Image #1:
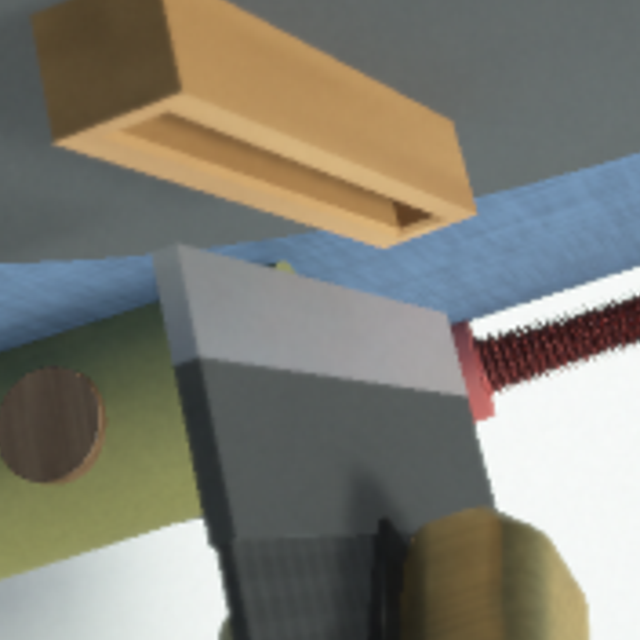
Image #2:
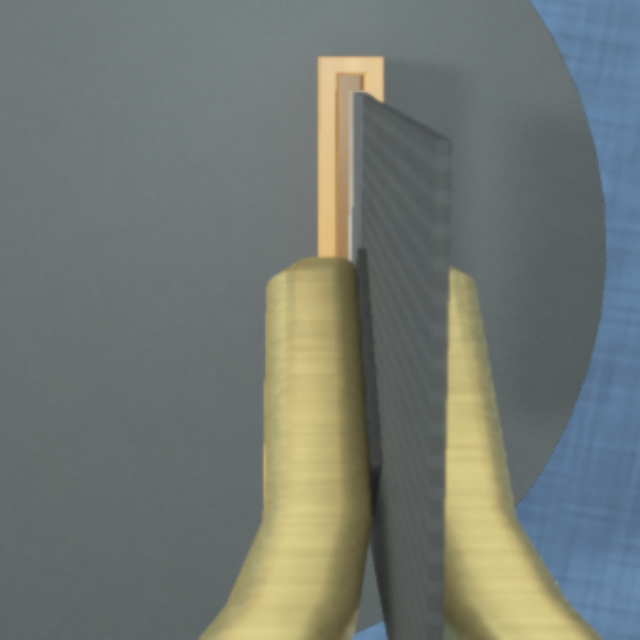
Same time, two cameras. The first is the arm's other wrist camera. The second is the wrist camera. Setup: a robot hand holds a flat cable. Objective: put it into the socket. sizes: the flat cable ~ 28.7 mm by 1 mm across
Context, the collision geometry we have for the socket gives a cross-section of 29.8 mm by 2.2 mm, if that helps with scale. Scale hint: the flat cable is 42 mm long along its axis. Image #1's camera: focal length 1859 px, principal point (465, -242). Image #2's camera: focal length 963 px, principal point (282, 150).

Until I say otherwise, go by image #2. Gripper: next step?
It's lined up and straight, so push it straight in.
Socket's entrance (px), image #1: (302, 185)
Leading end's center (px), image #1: (322, 288)
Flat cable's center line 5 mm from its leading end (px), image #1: (350, 408)
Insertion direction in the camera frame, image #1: [-0.27, -0.86, 0.44]
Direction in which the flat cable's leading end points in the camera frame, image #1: [-0.27, -0.86, 0.44]
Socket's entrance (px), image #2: (350, 246)
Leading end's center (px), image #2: (354, 263)
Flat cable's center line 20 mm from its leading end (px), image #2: (379, 336)
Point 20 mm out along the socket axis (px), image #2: (371, 308)
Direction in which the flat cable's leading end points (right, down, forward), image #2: [0.00, -0.11, 0.99]
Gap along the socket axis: 5 mm
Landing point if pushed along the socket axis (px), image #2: (350, 252)
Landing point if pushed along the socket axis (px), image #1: (297, 183)
